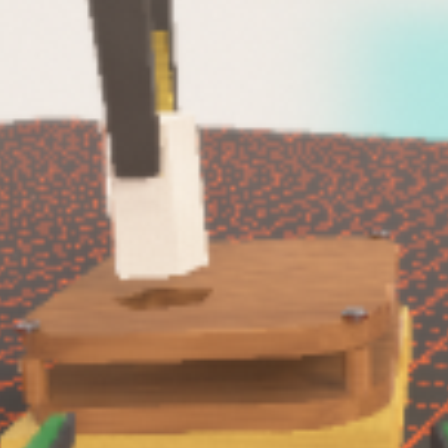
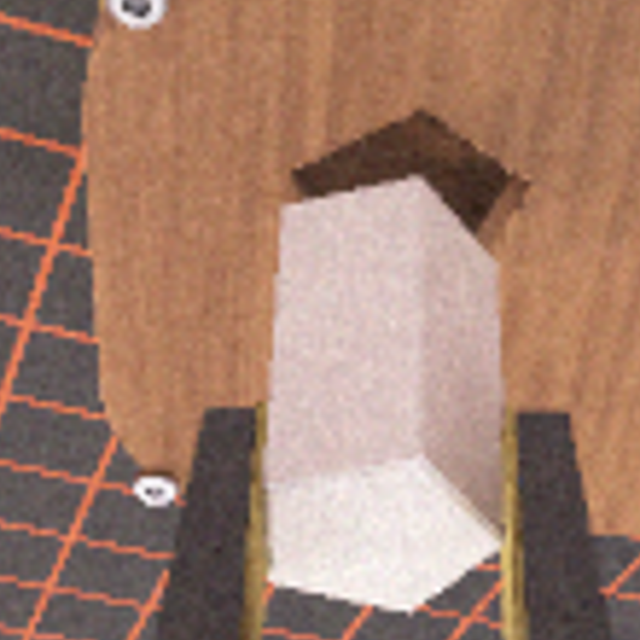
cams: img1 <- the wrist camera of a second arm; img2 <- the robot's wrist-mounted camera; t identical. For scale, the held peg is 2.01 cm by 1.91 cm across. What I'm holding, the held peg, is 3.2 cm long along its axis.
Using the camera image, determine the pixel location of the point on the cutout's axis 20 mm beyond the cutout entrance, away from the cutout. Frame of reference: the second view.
[410, 369]

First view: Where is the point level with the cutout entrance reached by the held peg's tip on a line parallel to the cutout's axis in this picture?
[161, 300]

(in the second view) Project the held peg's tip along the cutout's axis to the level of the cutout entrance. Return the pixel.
[379, 207]

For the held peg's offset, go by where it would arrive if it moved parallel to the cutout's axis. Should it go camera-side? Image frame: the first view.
No.

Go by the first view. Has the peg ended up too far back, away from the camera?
No

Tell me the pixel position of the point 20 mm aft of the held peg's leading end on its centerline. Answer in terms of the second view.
[376, 425]

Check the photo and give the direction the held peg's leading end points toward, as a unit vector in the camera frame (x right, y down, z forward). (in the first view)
[0.08, 0.97, 0.21]

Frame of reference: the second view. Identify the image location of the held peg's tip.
[378, 256]

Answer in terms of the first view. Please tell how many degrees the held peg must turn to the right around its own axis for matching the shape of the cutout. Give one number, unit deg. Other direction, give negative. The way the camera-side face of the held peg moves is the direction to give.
+15

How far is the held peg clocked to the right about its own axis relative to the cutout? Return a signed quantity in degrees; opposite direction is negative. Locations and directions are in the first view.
-15

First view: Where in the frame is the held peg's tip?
[158, 270]

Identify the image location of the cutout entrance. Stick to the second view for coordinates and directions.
[409, 209]

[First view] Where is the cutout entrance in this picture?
[164, 297]

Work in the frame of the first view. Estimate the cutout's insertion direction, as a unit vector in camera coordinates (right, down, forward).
[0.08, 0.97, 0.21]

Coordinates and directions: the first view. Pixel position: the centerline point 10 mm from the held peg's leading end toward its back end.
[154, 223]

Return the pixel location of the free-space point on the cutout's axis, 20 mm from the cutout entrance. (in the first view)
[155, 204]
